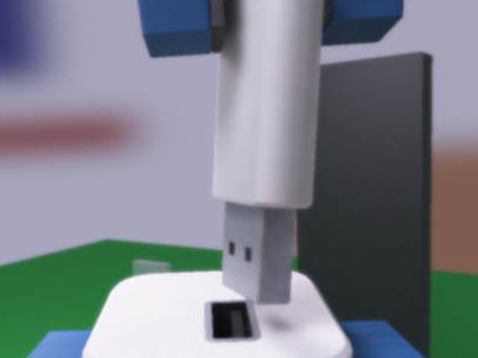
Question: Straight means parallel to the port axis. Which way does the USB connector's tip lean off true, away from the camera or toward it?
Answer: Toward
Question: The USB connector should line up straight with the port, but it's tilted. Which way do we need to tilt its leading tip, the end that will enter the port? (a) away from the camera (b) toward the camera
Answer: a
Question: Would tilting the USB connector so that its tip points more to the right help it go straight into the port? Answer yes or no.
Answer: yes
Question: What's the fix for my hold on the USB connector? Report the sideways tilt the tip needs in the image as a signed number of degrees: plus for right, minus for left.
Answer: 4.8°
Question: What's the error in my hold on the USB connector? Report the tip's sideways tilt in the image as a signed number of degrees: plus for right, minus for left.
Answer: -4.8°
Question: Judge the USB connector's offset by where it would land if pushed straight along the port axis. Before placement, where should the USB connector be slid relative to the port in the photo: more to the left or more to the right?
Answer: It should be slid more to the left.
